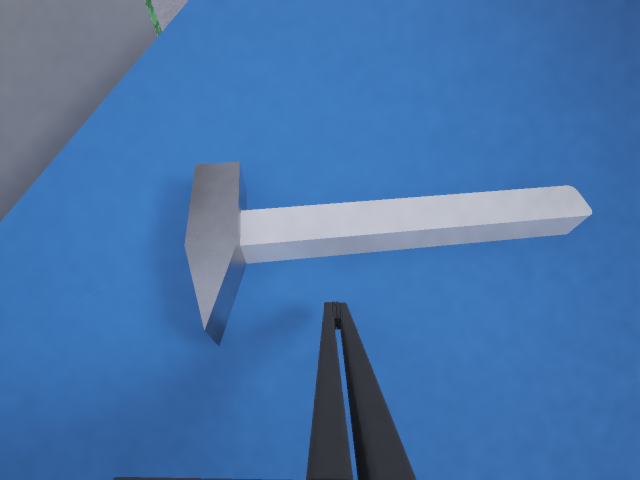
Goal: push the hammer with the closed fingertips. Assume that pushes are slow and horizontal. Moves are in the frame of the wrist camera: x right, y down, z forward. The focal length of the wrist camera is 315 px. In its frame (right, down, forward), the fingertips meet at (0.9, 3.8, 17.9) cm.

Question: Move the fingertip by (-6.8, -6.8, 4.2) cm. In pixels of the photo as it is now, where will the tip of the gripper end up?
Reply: (235, 197)

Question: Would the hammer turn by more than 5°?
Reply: Yes

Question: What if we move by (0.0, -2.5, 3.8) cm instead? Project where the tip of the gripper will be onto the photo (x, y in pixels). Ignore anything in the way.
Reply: (332, 258)
